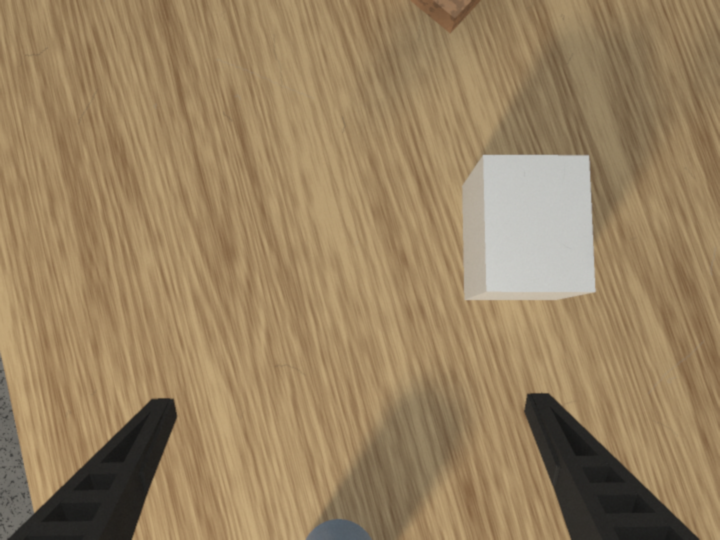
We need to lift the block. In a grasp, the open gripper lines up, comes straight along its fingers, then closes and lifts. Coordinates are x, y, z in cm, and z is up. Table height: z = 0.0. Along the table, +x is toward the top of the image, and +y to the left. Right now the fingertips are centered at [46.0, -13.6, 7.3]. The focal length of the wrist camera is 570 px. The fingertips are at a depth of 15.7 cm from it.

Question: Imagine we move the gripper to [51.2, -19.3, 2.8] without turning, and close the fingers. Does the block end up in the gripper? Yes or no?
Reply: Yes
